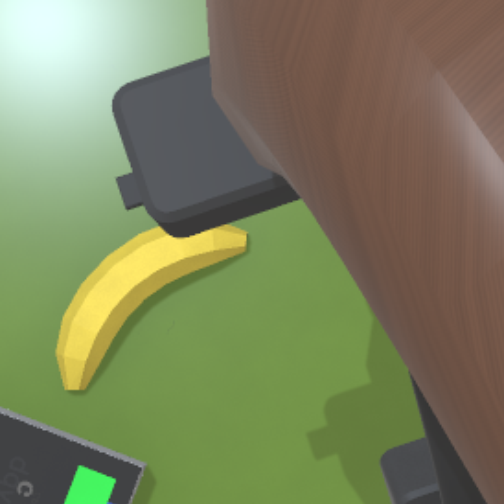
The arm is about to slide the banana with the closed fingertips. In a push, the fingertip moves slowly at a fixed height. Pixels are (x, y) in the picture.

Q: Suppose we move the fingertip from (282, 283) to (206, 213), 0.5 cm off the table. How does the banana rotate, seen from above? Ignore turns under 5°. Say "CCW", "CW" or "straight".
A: CCW
